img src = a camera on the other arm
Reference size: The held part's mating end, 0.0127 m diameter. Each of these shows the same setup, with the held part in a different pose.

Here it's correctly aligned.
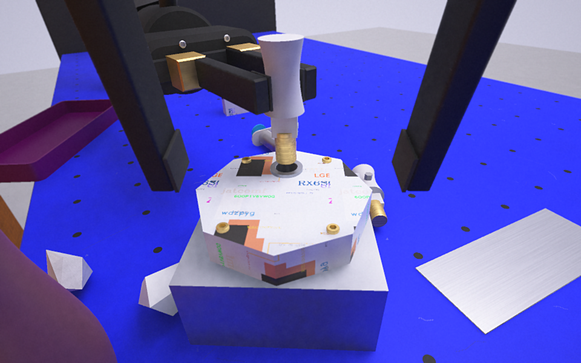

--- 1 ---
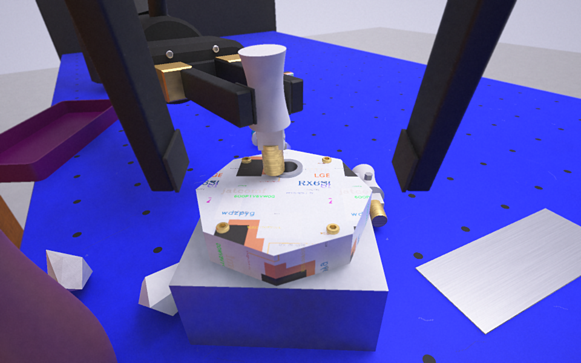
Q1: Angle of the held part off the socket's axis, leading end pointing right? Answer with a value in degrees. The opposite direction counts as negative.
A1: 1
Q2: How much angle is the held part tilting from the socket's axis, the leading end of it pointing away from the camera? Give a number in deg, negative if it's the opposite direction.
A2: 3
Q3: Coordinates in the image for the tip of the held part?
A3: [274, 170]

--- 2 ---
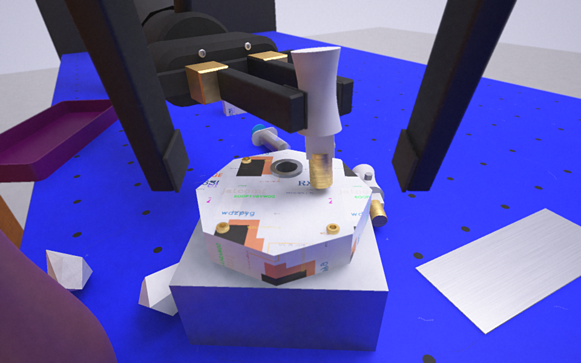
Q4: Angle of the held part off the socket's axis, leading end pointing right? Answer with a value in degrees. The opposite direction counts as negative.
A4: 3
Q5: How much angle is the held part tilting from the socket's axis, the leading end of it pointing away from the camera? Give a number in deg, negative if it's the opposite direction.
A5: -6
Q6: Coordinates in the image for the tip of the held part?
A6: [321, 183]

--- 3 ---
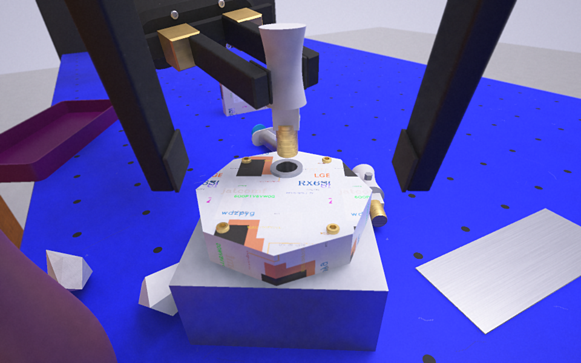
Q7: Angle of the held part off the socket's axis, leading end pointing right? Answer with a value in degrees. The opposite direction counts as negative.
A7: 0
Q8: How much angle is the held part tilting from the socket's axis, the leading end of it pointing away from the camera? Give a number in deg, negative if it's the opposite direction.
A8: 0
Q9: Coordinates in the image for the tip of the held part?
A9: [287, 153]

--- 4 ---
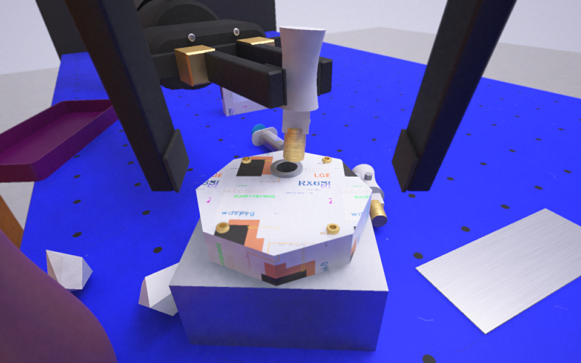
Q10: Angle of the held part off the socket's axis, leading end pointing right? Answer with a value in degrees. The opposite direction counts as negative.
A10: -5
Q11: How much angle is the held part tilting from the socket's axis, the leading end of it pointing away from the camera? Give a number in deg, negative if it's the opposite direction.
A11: -4
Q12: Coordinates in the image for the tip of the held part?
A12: [293, 157]

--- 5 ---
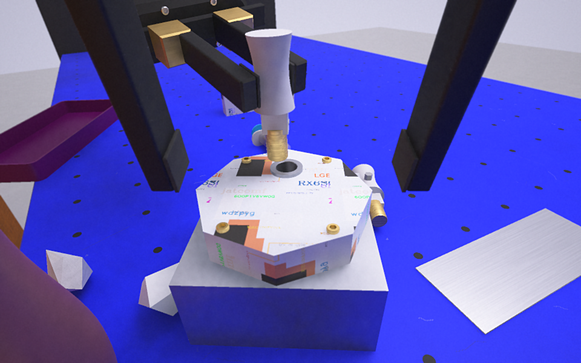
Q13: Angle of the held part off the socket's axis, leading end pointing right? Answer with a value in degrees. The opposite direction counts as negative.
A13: 1
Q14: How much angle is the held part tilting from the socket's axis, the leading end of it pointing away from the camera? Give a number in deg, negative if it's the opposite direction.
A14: 1
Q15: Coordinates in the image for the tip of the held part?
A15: [277, 156]

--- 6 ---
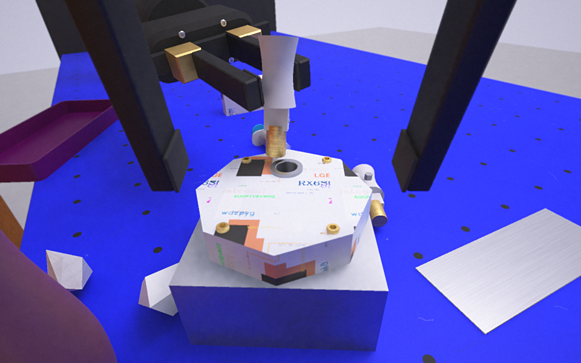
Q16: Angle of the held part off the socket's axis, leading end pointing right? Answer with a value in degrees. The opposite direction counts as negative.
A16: -5
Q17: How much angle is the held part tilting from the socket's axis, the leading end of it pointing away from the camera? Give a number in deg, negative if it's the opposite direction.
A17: -11
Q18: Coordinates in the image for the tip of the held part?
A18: [275, 154]

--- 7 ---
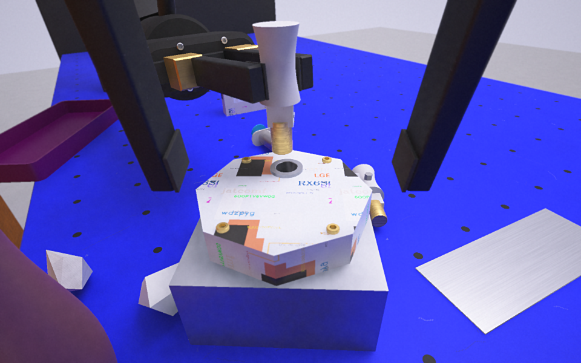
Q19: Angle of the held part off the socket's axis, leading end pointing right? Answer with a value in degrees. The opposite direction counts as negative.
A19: 0
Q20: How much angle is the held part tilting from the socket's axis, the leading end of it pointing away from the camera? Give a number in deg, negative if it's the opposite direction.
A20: 0
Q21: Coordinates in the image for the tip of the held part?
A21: [282, 150]
